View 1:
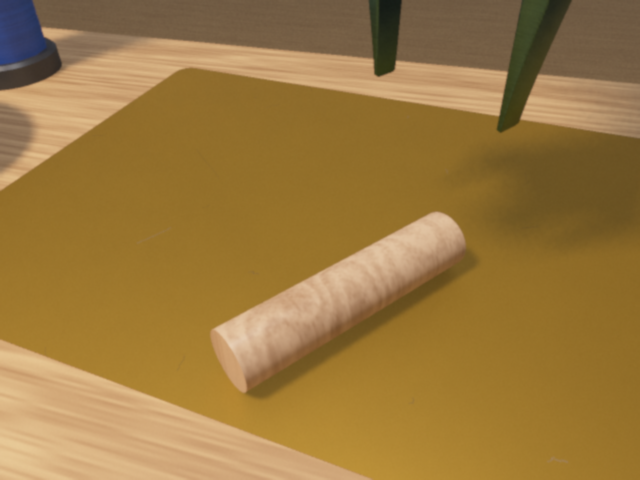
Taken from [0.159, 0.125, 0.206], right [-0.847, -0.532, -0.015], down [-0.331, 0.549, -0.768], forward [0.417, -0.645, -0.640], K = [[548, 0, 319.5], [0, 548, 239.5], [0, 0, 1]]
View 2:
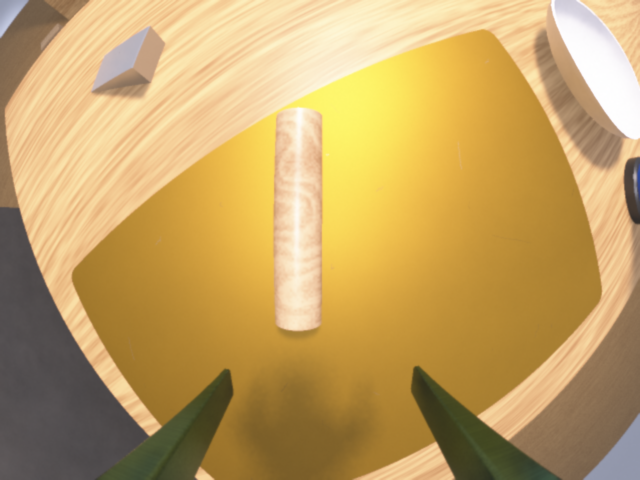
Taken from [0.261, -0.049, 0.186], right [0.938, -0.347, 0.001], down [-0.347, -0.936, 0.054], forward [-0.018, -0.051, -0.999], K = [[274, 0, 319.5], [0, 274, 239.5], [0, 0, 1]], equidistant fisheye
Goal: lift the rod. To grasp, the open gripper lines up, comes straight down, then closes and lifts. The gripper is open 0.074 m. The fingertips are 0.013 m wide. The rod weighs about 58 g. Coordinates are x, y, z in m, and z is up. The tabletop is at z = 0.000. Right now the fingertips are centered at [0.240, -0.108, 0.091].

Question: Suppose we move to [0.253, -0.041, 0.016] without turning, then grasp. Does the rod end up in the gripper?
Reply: Yes.

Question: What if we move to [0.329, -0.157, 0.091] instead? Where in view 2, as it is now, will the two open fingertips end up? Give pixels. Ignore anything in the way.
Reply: [459, 398] and [563, 366]
